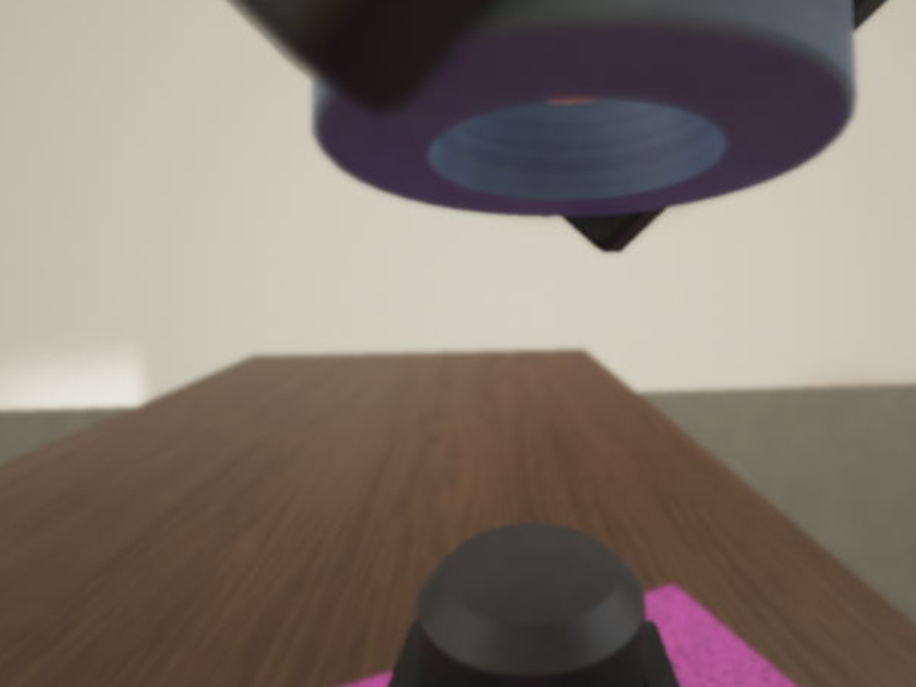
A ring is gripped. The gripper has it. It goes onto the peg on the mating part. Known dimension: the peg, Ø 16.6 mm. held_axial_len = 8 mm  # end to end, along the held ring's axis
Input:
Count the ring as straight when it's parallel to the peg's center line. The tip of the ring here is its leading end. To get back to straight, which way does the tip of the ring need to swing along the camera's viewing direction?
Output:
Away from the camera

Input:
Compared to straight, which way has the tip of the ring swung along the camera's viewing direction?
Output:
Toward the camera

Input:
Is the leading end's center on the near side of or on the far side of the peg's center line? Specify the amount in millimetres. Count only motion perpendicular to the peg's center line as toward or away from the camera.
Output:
near side, 1.1 mm

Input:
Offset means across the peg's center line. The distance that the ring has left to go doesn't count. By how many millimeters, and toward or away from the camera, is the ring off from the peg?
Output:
1.1 mm toward the camera.

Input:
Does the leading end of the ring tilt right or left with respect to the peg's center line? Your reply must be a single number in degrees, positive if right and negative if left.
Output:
0

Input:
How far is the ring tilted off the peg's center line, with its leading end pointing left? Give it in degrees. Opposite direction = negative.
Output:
0
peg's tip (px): (531, 566)
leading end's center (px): (574, 162)
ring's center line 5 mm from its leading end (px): (572, 89)
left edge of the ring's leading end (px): (334, 168)
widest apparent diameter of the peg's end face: 176 px
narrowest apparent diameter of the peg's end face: 101 px
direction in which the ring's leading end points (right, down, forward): [0.01, 1.00, -0.06]
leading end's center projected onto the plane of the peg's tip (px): (576, 575)
